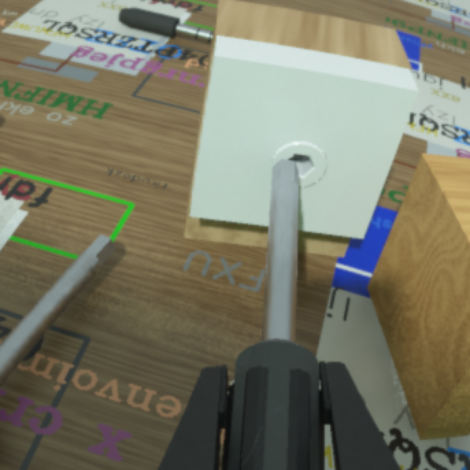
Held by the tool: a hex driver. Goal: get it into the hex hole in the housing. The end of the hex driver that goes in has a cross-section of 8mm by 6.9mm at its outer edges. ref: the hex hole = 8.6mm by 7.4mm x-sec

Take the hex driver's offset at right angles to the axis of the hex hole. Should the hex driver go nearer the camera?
No
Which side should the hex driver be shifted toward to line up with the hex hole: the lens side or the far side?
the far side
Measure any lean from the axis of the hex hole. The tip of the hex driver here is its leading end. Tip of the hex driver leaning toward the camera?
Yes
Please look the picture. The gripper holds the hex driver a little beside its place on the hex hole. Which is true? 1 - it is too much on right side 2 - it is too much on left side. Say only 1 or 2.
2
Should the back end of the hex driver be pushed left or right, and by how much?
Right, 4.1°
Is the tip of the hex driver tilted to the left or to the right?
The tip is tilted to the right.
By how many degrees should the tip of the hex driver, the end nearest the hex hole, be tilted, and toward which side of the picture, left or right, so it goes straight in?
4.1° to the left
